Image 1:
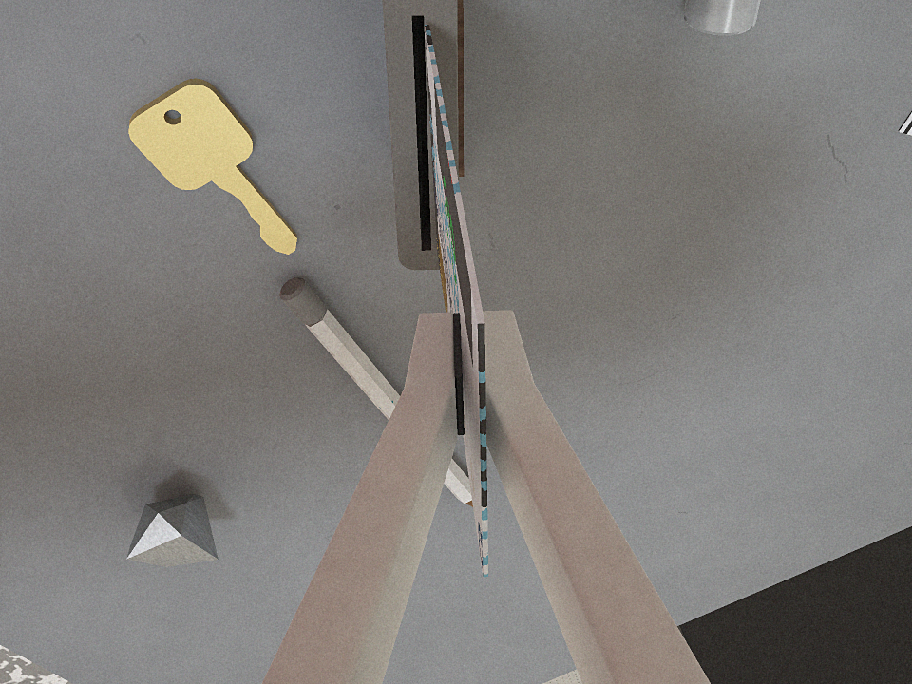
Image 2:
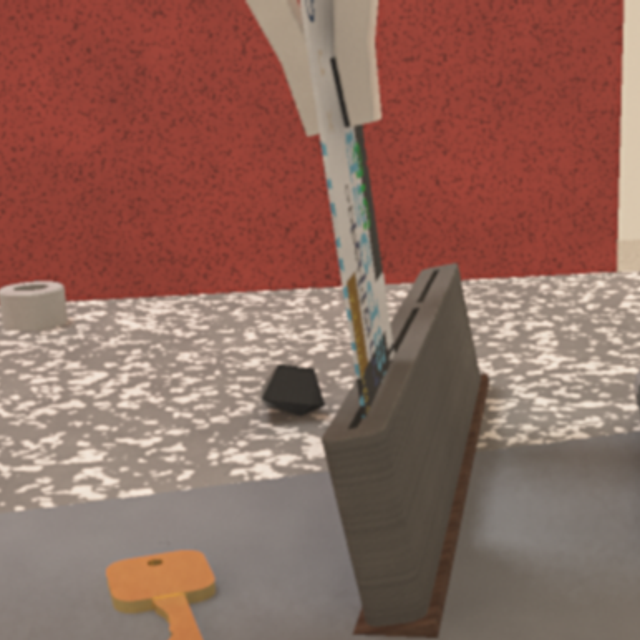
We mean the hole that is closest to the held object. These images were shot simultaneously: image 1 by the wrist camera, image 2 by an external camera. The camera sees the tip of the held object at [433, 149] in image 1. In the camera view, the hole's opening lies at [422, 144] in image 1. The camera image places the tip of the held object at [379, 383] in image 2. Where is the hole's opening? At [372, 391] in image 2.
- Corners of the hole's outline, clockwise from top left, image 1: [411, 16], [423, 16], [431, 250], [421, 250]
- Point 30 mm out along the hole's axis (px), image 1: [421, 228]
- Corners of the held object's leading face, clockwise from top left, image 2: [390, 355], [393, 355], [367, 416], [363, 416]
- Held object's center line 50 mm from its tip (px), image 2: [348, 167]
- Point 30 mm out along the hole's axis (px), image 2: [343, 267]
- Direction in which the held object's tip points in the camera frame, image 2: [0.14, 0.95, 0.27]
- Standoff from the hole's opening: 2 mm
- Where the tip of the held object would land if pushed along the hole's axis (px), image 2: [381, 390]
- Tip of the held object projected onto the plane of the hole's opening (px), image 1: [433, 144]
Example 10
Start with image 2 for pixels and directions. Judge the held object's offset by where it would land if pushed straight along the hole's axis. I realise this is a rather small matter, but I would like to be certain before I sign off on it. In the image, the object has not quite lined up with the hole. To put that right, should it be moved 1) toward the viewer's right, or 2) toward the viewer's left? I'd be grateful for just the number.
2
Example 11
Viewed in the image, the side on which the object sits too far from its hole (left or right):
Right
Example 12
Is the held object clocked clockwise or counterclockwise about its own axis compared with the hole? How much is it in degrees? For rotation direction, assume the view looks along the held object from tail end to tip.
Counterclockwise, 1 degree
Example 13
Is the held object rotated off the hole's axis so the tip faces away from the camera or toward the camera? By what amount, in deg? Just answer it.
Away, 1 degree
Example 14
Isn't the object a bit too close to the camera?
Yes
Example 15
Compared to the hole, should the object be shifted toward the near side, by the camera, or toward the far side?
Toward the far side, 1 mm.
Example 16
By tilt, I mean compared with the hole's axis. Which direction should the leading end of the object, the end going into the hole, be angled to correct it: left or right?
right
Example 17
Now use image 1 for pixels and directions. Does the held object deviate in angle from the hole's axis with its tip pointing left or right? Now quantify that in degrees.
Left, 5 degrees
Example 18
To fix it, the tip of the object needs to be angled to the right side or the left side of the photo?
It needs to be angled to the right side.
